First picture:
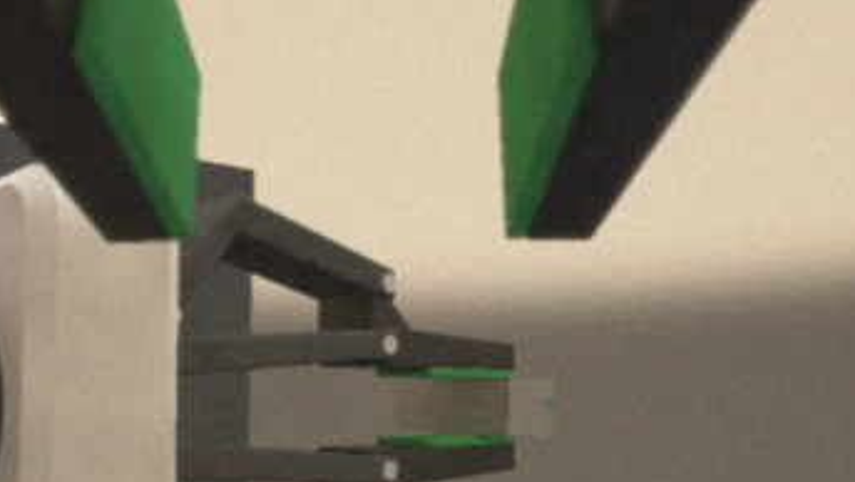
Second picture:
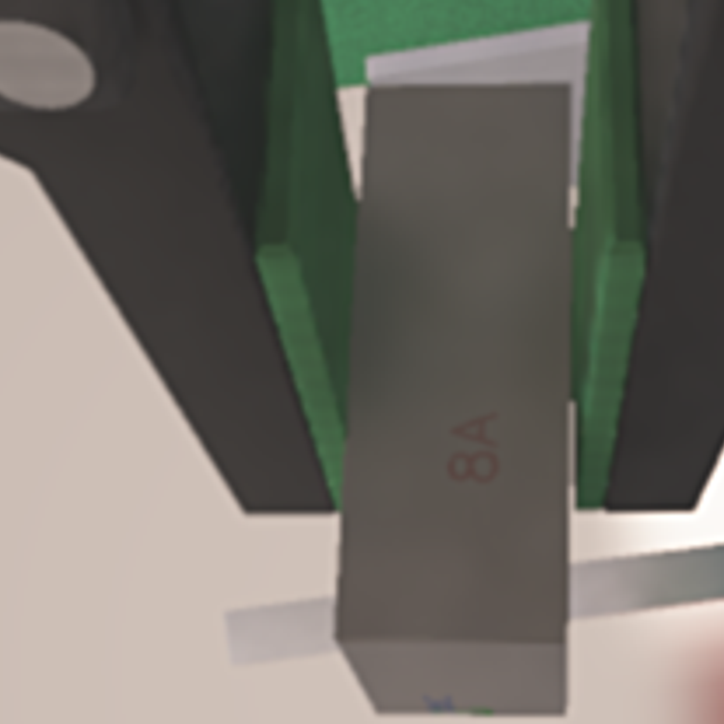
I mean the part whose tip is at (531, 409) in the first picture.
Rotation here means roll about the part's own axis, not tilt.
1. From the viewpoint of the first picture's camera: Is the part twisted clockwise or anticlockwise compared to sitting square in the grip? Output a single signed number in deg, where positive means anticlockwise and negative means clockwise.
-2

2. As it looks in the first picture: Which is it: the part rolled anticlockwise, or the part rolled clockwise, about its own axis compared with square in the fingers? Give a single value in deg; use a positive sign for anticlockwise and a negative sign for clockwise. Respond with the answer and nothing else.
-2
